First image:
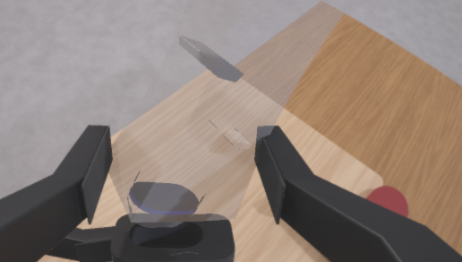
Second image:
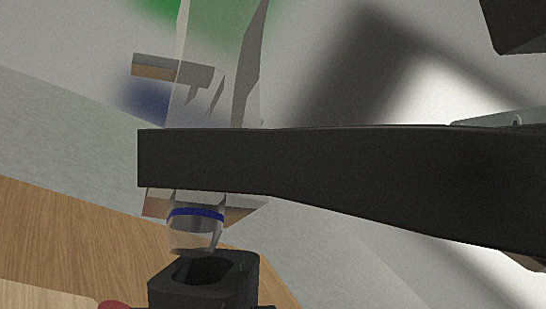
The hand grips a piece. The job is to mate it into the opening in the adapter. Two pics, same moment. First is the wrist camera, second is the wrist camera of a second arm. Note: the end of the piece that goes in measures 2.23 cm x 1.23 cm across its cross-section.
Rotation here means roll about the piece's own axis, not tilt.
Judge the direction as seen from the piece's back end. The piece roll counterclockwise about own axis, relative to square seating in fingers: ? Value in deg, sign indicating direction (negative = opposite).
29

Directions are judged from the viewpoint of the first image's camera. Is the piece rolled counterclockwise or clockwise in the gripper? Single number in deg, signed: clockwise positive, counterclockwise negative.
-29
